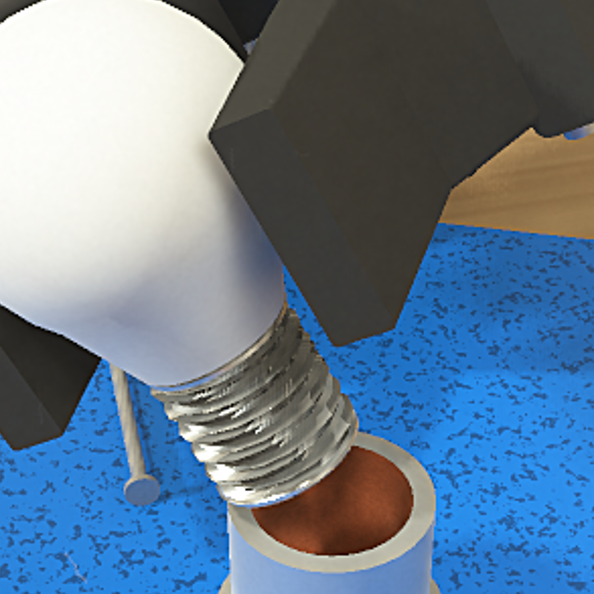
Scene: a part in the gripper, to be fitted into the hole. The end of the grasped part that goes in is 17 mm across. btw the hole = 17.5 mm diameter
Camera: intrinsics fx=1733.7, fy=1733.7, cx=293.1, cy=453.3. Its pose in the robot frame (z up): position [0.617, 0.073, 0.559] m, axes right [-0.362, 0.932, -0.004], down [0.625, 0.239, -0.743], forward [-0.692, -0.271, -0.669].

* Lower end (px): (291,456)
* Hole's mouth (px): (331,497)
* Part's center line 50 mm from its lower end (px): (29,49)
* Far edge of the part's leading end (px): (296,415)
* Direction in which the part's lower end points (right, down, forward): [0.47, 0.74, 0.48]
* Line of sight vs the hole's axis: 47°
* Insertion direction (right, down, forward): [0.00, 0.74, 0.67]
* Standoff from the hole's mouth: 5.7 mm
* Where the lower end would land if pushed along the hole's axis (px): (291,496)
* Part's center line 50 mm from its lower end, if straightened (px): (288,21)
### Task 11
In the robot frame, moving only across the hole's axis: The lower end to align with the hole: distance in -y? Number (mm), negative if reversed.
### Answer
-4.1
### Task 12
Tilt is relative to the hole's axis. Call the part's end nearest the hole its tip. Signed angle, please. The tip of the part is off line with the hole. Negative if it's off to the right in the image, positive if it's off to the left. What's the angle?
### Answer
-28°
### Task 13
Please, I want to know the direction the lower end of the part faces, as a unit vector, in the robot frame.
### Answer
[-0.04, 0.49, -0.87]
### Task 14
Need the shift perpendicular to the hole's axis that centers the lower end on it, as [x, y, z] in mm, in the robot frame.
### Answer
[-1.3, 4.1, 0.0]
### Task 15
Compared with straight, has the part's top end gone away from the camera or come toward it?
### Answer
Away
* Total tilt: 29°
